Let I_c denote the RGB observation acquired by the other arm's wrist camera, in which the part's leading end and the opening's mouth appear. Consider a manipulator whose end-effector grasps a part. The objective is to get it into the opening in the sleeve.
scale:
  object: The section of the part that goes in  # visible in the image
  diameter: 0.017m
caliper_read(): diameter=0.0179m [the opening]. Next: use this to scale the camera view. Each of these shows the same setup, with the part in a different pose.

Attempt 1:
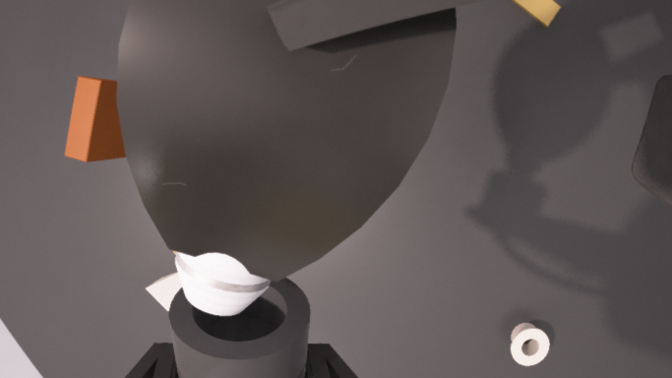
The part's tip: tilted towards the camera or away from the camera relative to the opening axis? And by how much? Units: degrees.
8 deg towards
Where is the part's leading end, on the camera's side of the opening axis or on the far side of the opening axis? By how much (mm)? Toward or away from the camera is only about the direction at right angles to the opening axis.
2 mm to the camera's side
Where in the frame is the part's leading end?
(215, 297)
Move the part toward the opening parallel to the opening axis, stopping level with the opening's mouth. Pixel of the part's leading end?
(216, 315)
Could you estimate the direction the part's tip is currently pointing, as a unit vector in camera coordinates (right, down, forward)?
[-0.29, 0.88, 0.38]
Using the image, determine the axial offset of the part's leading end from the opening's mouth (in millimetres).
4

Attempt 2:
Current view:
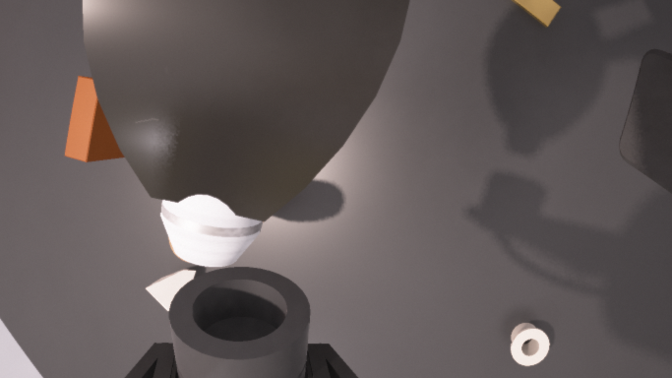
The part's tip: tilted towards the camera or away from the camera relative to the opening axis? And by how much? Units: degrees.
10 deg towards
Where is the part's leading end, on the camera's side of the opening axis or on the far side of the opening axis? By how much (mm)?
0 mm
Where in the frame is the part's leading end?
(205, 251)
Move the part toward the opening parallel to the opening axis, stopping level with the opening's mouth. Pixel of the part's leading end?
(210, 309)
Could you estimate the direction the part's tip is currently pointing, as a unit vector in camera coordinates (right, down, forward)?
[-0.21, 0.90, 0.38]
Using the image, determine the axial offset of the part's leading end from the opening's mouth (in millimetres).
13

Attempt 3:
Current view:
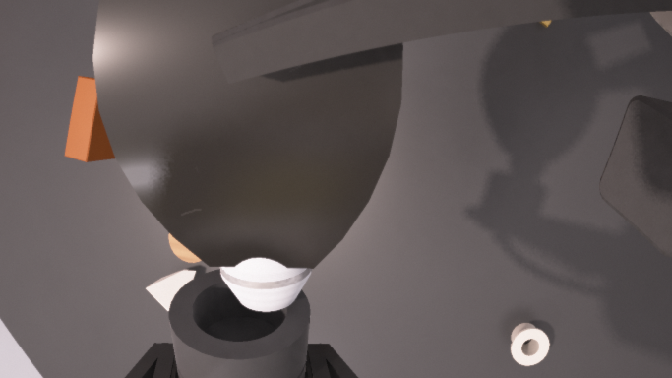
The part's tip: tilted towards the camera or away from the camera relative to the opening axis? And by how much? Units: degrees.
6 deg towards
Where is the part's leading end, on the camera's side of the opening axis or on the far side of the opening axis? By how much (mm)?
3 mm to the far side
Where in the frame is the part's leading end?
(267, 294)
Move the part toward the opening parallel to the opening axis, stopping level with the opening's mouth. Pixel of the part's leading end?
(267, 298)
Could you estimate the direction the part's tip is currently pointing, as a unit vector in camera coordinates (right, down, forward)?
[0.03, 0.89, 0.46]
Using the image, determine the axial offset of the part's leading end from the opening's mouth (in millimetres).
1

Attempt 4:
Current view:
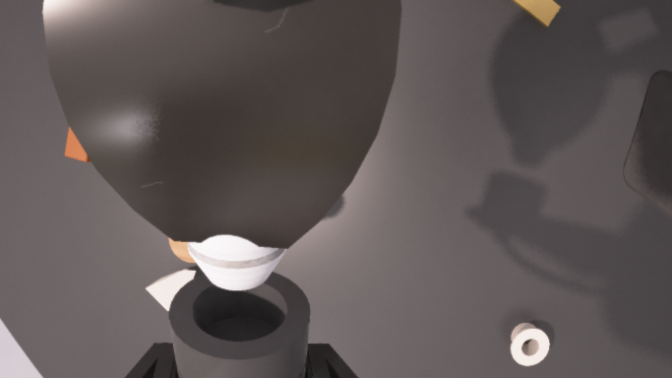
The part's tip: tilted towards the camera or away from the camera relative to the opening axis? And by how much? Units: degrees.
0 deg
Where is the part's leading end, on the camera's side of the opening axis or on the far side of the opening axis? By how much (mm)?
0 mm
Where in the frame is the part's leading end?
(238, 270)
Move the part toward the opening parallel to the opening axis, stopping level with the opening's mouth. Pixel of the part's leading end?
(239, 308)
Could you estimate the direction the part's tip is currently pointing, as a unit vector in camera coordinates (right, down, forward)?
[-0.02, 0.83, 0.55]
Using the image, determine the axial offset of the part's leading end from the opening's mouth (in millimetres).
9
